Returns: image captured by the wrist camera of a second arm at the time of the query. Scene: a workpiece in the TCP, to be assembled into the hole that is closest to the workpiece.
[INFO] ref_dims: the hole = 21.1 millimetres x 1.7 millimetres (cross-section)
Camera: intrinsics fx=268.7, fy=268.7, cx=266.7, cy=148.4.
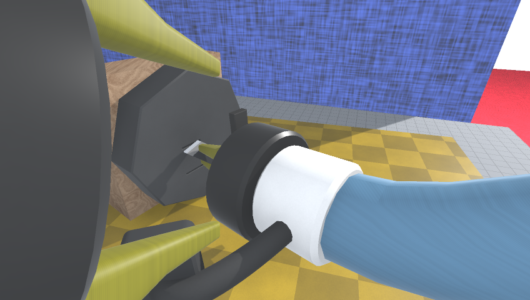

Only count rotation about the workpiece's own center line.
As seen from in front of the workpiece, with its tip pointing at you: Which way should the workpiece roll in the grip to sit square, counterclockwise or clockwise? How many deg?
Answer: counterclockwise, 6.6°
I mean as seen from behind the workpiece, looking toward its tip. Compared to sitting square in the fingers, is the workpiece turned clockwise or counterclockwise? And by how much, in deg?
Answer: counterclockwise, 6.6°
